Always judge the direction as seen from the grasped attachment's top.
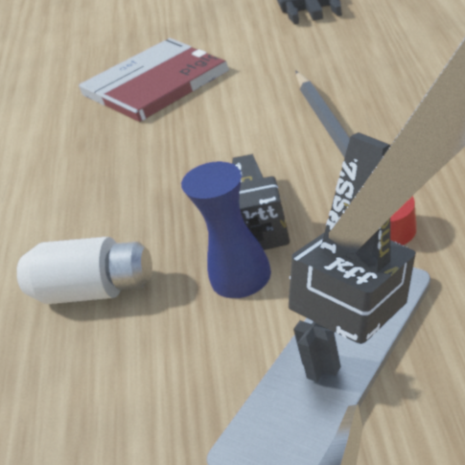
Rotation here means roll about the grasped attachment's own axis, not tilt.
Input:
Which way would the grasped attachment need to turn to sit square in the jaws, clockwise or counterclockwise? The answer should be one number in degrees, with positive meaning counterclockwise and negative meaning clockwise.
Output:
16.5

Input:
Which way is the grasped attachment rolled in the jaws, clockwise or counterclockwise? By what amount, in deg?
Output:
clockwise, 16.5 deg
